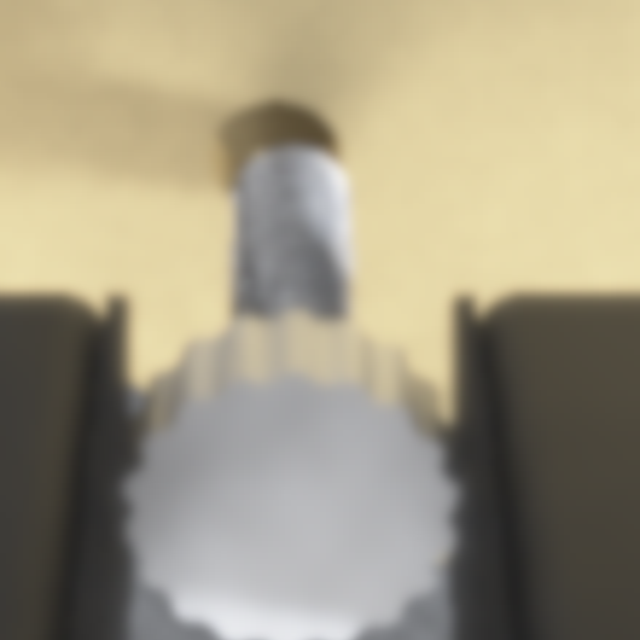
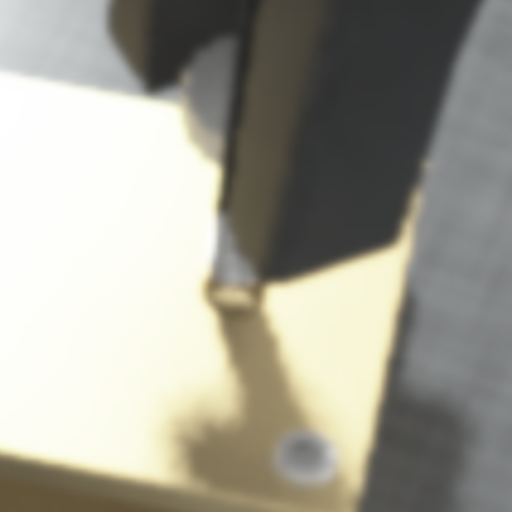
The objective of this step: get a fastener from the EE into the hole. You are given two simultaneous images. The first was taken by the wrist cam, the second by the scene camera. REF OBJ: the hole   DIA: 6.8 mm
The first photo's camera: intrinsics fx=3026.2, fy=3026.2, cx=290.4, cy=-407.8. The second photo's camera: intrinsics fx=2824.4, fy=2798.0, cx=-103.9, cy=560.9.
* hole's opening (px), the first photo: [275, 157]
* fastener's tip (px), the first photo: [290, 195]
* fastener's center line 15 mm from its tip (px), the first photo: [290, 371]
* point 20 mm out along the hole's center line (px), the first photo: [273, 389]
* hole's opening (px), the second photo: [233, 291]
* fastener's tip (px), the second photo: [235, 264]
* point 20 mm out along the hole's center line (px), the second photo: [254, 159]
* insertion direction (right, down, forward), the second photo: [0.01, 0.54, 0.84]
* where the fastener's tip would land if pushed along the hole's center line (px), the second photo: [231, 285]
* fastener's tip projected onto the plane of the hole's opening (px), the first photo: [290, 160]
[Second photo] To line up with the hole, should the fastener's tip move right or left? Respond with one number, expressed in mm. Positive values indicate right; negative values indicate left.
0
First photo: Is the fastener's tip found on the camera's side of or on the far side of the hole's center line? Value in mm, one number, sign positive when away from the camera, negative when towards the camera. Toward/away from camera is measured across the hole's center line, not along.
0
